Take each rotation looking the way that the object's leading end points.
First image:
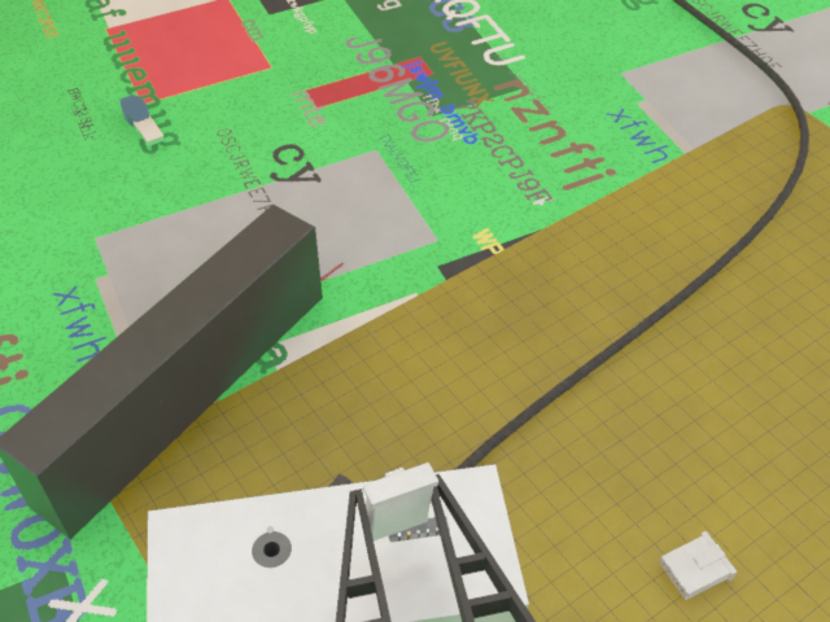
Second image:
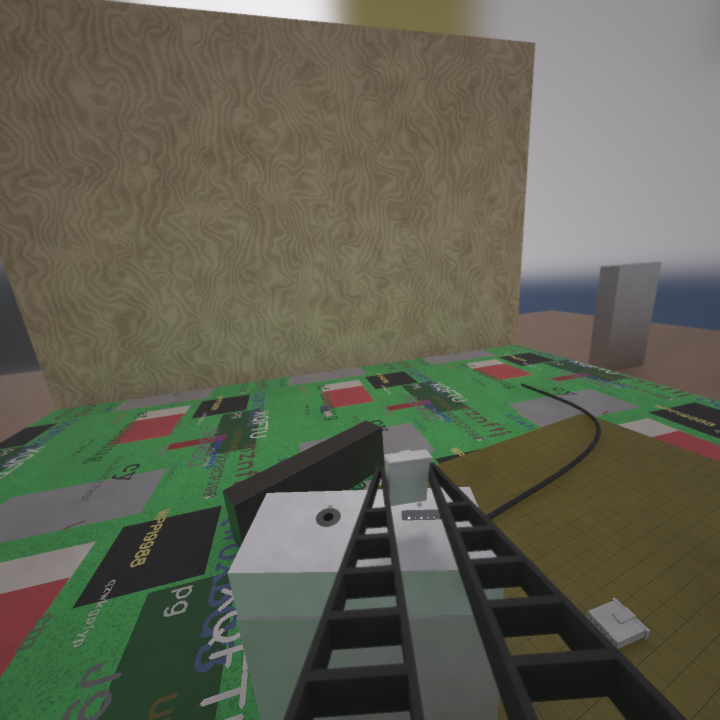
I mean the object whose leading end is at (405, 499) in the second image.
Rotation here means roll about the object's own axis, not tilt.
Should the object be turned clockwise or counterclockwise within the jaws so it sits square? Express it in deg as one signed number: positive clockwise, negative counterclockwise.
12
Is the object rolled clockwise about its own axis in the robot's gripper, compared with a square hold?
No
